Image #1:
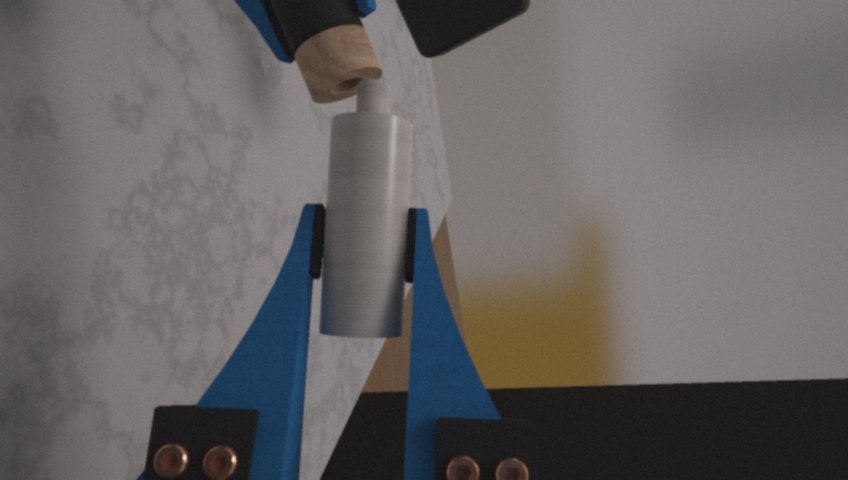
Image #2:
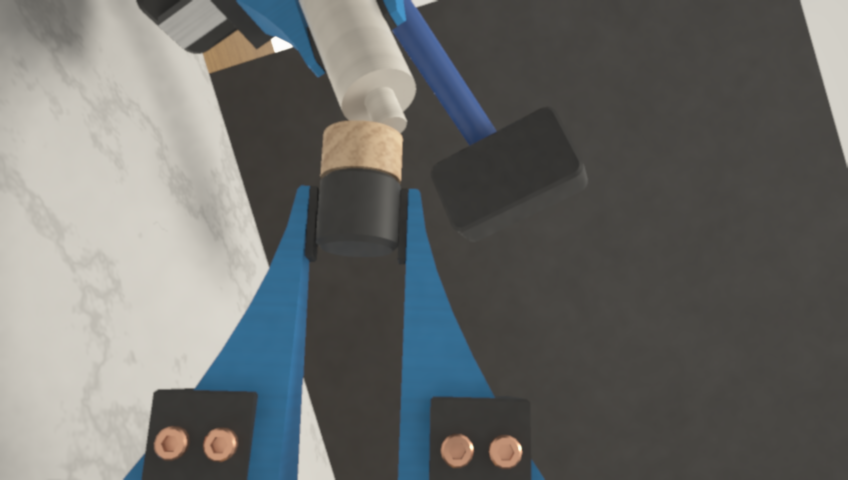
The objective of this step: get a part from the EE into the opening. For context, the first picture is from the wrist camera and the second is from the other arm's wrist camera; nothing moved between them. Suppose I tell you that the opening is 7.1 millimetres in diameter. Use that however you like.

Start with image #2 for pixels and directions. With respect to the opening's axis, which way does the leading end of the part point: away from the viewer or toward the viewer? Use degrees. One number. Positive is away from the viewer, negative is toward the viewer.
-15.1
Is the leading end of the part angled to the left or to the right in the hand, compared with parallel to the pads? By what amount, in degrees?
0.0 deg
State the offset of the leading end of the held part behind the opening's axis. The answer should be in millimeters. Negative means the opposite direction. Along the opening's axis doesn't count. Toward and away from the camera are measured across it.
0.2
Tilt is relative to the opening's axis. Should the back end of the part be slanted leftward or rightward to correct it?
It should be slanted rightward.
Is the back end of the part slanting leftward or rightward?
It slants leftward.
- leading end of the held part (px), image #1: (373, 84)
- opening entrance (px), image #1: (347, 85)
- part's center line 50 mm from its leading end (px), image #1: (361, 324)
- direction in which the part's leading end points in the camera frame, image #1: [0.04, -1.00, 0.08]
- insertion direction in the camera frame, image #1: [-0.39, -0.92, 0.02]
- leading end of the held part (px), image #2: (392, 127)
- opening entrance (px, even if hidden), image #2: (363, 137)
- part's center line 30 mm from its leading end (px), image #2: (349, 31)
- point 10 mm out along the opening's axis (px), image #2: (365, 94)
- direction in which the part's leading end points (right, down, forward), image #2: [0.35, 0.84, -0.42]
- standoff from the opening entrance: 2.8 mm
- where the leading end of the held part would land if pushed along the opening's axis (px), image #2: (391, 139)
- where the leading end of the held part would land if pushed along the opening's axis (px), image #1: (368, 72)
